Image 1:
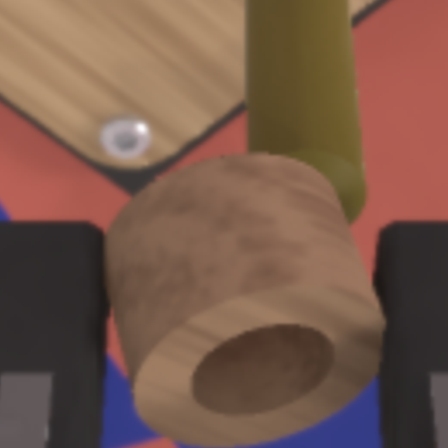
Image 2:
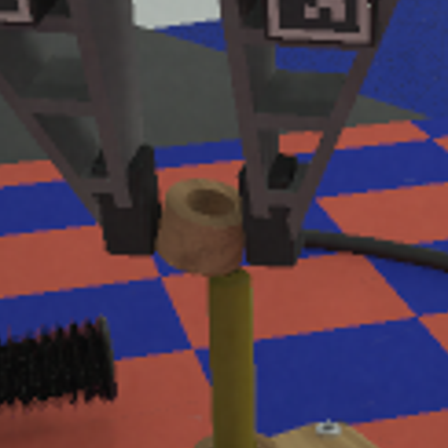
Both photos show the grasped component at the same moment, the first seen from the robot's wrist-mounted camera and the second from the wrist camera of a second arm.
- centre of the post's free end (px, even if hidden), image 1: [307, 214]
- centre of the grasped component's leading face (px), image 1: [220, 235]
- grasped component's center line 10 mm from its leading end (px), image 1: [261, 365]
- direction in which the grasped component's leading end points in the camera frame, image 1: [-0.24, -0.71, 0.66]
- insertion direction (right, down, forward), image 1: [0.00, -0.64, 0.77]
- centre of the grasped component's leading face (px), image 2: [199, 251]
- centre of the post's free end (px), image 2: [229, 269]
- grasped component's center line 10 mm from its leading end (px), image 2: [209, 204]
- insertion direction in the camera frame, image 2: [-0.02, 0.94, 0.34]
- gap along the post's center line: 2.6 mm
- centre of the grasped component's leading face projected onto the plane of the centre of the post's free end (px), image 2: [200, 265]
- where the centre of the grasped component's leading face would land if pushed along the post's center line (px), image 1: [221, 207]
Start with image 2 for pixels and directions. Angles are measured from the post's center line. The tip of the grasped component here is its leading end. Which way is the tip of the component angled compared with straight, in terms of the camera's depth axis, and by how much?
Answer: Away from the camera, 11°
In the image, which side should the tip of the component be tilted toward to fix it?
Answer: Right
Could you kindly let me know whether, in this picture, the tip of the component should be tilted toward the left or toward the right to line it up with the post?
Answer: The tip should be tilted toward the right.
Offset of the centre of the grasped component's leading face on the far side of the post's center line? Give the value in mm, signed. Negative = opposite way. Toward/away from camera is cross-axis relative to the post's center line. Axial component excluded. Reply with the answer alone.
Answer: 2.2
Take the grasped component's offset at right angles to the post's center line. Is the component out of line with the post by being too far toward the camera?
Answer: No
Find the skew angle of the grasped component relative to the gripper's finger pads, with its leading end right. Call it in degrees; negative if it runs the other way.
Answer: -14
